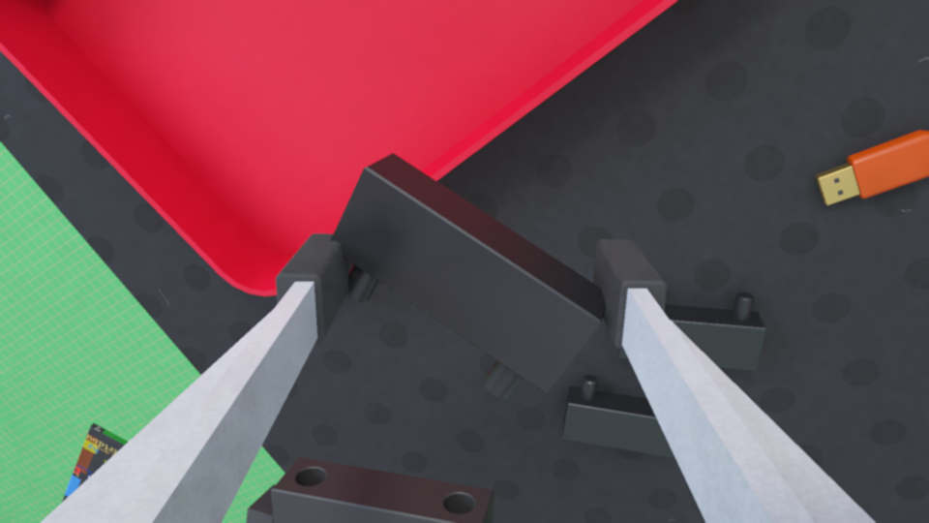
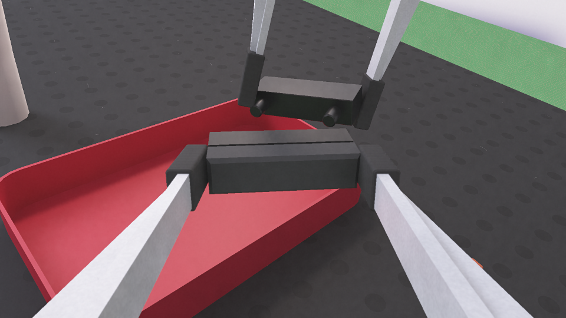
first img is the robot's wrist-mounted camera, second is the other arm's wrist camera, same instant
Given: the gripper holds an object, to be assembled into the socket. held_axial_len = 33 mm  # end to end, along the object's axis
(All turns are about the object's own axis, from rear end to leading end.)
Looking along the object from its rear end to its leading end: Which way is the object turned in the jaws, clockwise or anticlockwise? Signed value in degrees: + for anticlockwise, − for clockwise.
-20
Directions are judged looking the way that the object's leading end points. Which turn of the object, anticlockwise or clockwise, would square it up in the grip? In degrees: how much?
20 deg anticlockwise
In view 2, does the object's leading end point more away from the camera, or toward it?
Toward
